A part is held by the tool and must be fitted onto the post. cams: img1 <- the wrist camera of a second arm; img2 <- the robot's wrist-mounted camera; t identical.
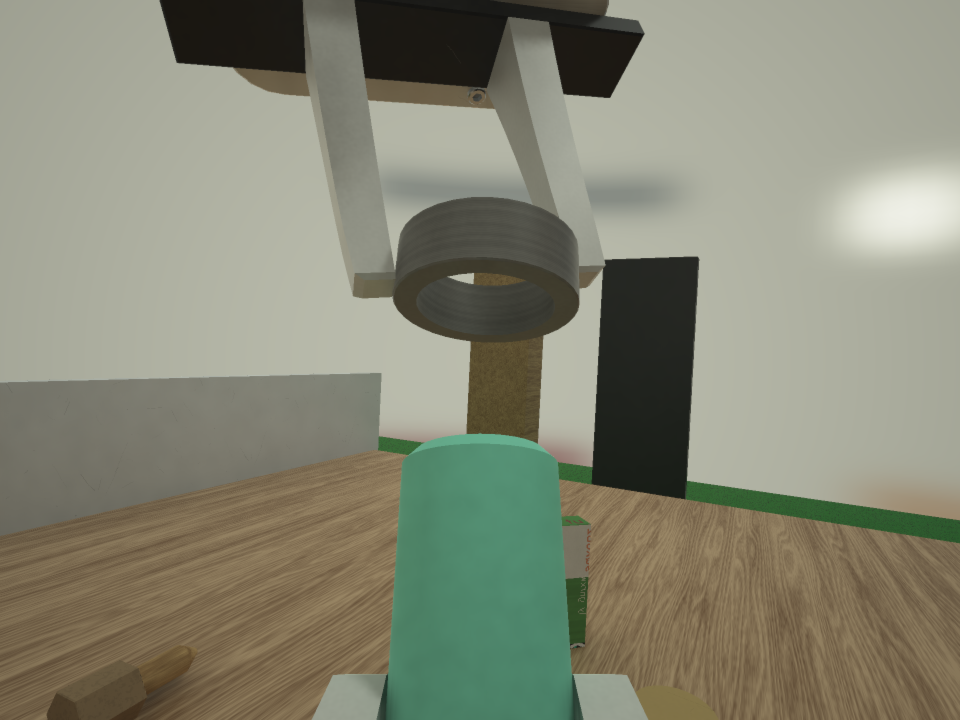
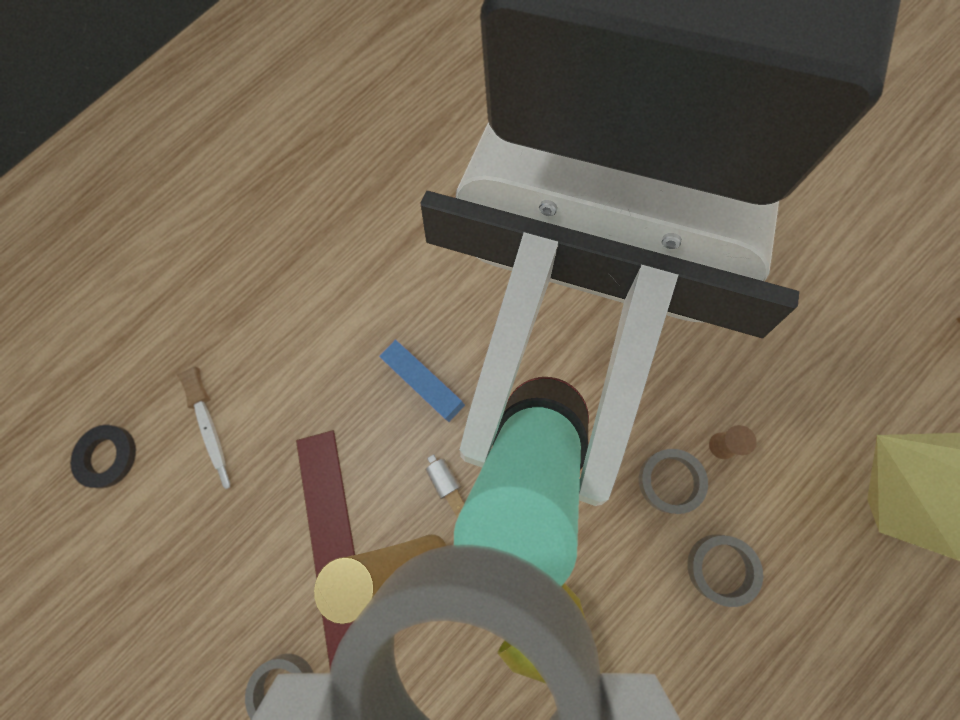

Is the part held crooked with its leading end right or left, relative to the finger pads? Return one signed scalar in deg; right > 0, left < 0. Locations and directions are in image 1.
-13
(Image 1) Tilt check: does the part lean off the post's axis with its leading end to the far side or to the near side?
Far side
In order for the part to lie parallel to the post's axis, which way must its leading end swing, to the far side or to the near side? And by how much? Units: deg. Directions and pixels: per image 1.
5 degrees to the near side
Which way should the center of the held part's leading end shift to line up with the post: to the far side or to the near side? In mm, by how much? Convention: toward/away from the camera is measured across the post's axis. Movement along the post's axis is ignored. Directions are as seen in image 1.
1.0 mm to the near side
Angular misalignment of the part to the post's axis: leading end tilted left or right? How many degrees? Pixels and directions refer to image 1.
3 degrees left
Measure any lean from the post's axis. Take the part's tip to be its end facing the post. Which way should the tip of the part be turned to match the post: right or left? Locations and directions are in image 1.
Right
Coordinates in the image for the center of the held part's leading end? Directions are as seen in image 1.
(485, 307)
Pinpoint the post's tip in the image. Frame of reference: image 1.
(479, 453)
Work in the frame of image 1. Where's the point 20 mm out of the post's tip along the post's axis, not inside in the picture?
(479, 339)
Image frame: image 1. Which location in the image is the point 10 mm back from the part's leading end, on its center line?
(487, 259)
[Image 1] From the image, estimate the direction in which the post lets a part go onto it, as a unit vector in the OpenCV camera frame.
[0.00, 0.90, -0.44]
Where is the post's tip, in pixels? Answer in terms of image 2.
(512, 550)
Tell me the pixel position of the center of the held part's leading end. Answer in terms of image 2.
(477, 659)
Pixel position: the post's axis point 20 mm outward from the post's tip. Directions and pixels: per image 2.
(494, 622)
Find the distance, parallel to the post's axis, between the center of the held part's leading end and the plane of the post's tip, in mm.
26.8 mm
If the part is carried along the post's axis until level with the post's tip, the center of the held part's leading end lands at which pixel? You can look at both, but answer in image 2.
(506, 553)
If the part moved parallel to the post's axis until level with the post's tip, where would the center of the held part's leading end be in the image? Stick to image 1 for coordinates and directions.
(486, 455)
